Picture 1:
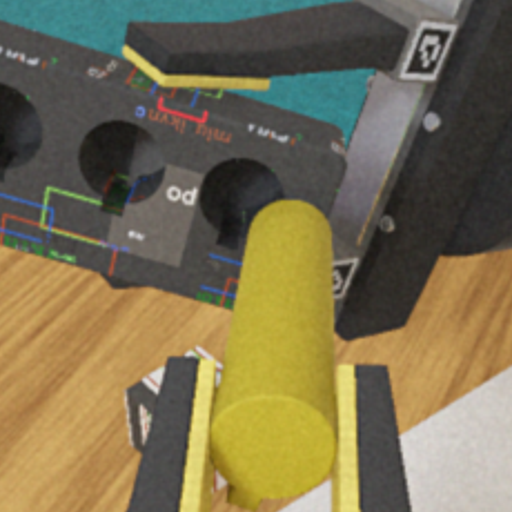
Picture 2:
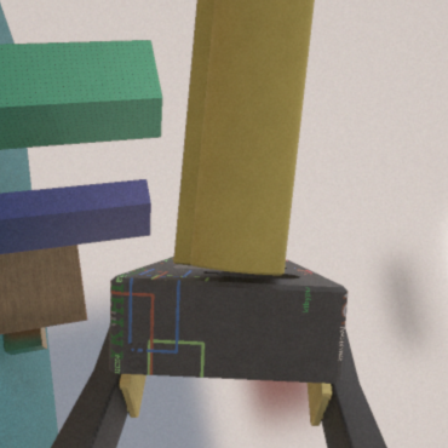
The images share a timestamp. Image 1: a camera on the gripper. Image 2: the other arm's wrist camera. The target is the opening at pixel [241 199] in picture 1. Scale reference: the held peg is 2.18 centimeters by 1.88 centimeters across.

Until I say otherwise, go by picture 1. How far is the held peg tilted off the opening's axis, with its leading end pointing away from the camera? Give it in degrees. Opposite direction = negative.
4
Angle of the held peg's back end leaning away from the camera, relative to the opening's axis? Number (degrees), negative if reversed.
-4
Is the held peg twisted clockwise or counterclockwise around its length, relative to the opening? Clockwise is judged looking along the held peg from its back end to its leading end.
clockwise
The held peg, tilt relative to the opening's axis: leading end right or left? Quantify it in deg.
1 degree right
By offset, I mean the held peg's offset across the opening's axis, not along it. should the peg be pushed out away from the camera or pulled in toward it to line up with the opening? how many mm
pulled in toward the camera, 7.7 mm
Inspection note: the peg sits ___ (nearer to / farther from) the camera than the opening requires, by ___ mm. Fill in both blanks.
Farther from, 7.7 mm
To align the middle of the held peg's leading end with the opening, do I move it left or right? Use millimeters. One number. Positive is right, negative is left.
-11.7
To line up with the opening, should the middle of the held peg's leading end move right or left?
left
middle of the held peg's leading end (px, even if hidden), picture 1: (290, 238)
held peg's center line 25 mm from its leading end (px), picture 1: (285, 287)
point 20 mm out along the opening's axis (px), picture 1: (235, 239)
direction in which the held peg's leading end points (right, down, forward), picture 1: [0.08, -0.51, 0.85]
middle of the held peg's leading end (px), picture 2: (236, 270)
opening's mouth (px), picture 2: (258, 274)
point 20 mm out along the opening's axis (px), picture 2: (263, 185)
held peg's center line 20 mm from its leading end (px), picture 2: (247, 168)
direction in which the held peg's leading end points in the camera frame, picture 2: [-0.10, 0.99, 0.09]
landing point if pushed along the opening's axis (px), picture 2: (236, 279)
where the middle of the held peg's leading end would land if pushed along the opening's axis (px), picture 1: (290, 235)
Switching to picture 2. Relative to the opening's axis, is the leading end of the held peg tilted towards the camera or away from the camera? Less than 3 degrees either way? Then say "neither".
neither
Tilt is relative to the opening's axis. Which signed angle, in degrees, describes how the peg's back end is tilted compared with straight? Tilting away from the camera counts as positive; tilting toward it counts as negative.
+2°
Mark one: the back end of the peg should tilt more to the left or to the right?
left
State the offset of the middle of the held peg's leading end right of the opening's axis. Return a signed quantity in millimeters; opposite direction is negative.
-4.7
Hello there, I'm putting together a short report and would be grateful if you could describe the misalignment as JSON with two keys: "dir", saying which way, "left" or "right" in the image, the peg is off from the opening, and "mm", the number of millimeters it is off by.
{"dir": "left", "mm": 4.7}
